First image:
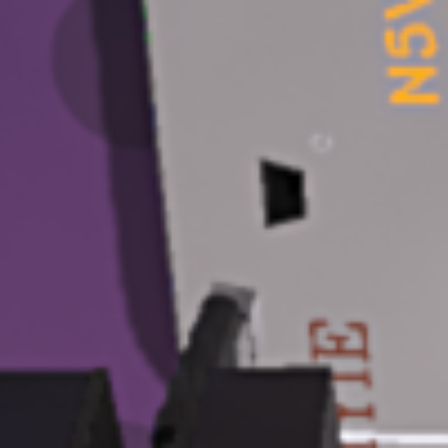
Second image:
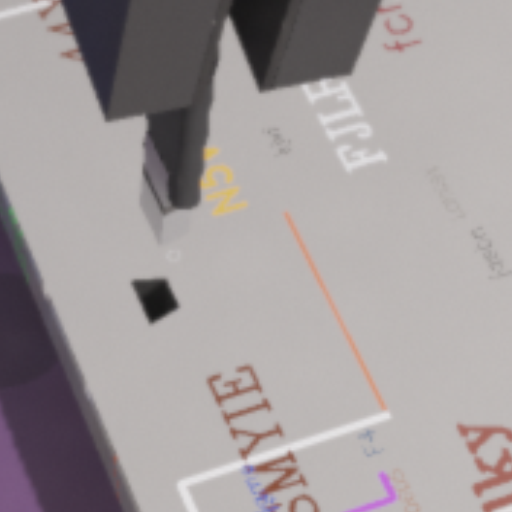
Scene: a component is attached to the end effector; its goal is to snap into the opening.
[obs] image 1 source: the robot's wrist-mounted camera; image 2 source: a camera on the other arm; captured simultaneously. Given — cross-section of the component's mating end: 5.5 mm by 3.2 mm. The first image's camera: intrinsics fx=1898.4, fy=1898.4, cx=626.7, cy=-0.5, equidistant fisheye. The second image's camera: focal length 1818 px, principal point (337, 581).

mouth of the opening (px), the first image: (283, 193)
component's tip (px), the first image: (239, 313)
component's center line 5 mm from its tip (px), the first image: (229, 341)
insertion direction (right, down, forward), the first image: [0.08, -0.25, 0.97]
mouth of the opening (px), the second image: (156, 297)
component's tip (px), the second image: (165, 223)
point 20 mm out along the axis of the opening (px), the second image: (146, 167)
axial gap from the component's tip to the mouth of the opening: 16 mm
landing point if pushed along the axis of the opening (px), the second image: (172, 322)
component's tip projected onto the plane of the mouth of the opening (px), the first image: (291, 234)
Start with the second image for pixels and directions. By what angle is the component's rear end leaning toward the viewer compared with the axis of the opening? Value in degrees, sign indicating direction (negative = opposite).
-2
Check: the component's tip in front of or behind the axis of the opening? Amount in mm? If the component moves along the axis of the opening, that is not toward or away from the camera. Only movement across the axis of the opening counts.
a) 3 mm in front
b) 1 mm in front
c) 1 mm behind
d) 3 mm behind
a
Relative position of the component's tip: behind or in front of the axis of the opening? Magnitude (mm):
in front, 3 mm
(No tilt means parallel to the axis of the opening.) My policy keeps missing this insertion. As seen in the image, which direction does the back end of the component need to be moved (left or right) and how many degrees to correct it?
Left, 7 degrees
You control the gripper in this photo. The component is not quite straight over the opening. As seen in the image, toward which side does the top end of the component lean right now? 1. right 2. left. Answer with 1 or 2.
1
